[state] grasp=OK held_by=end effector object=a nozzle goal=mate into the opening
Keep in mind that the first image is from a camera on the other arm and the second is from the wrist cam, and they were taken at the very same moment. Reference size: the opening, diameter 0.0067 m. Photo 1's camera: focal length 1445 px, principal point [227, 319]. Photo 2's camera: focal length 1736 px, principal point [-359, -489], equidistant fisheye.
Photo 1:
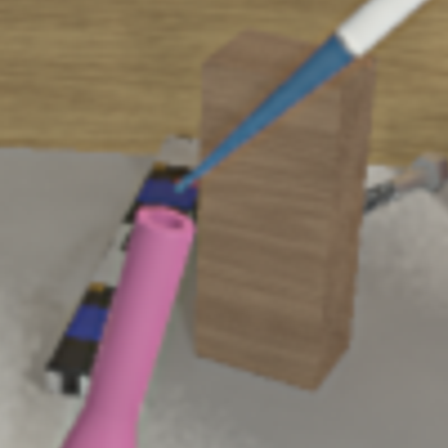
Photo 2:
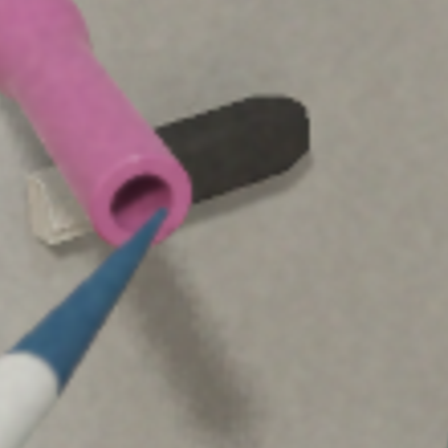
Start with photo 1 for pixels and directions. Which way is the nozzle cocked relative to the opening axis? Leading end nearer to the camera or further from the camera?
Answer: nearer
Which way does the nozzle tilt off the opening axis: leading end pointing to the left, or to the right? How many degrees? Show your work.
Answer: Leading end at [175, 191]
30 mm back along its center line: [304, 80]
If it were straight, that would be at [222, 30]
The difference has a component of 93.3 px to the right
At about 5.9 px/mm, that's 93.3 / 5.9 = 15.8 mm
Its back end leans asin(15.8 / 30) = 32° that way, so its leading end points to the left
=> left, 32°
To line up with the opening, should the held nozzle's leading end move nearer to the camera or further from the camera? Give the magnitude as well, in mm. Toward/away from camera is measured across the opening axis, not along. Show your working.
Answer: Photo 1: leading end at [175, 191], opening at [166, 219]
Photo 2: leading end at [163, 212], opening at [142, 203]
Let g be the gap along the axis, d the offset away from photo 1's camera, and s the offset to the right in photo 1
s ≈ 0.2 mm
In photo 1 it looks 5.3 mm out along the axis: 0.92 g + 0.38 d = 5.3
In photo 2 it looks 1.2 mm across the axis (right is positive): -0.72 d - 0.7 s = 1.2
Solving: g = 6.5 mm, d = -1.9 mm
=> further, 1.9 mm
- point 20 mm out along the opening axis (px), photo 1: [196, 117]
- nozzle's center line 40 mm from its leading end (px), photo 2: [20, 388]
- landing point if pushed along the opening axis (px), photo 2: [145, 187]
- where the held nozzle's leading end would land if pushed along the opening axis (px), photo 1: [166, 224]
